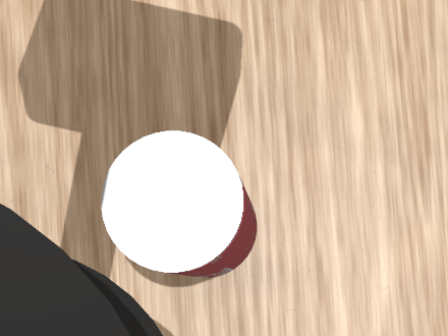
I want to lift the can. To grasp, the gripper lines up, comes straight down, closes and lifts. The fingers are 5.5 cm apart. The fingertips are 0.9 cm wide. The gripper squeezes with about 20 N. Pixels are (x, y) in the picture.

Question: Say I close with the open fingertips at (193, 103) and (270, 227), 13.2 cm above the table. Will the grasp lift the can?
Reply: No.
